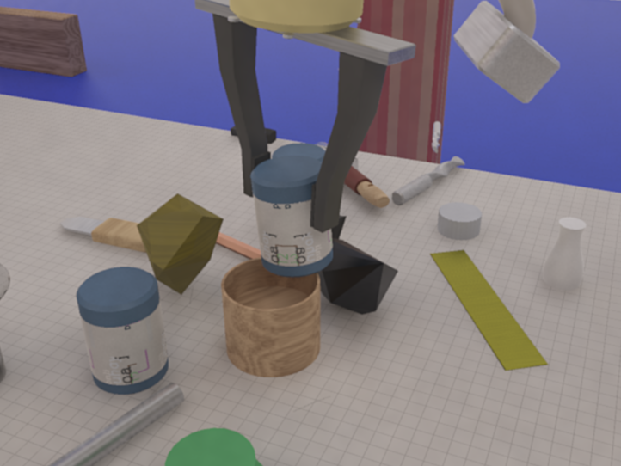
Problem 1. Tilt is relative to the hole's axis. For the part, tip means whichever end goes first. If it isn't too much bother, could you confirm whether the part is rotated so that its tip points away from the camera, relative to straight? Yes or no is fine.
No
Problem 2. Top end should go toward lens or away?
toward
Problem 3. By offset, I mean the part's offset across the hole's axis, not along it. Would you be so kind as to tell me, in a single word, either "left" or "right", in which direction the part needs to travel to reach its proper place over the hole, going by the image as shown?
left
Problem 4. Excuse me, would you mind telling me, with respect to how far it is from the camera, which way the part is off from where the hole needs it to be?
Too far from the camera
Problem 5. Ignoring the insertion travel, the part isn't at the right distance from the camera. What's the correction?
Bring it closer to the camera.
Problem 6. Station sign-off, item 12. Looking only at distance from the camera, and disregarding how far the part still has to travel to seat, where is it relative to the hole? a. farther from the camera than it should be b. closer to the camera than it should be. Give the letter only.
a
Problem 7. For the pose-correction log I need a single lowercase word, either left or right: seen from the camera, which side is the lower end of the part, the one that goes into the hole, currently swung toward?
right
